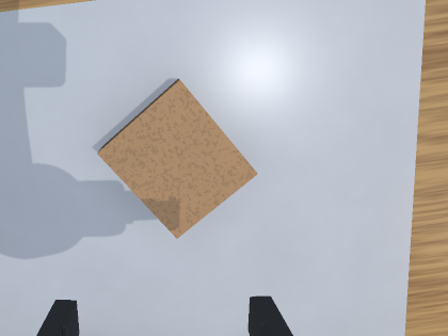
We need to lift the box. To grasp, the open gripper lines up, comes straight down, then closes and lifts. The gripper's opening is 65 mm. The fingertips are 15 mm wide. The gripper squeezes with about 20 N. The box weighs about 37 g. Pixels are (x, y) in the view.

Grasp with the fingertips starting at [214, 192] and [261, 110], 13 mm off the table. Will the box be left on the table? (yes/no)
yes
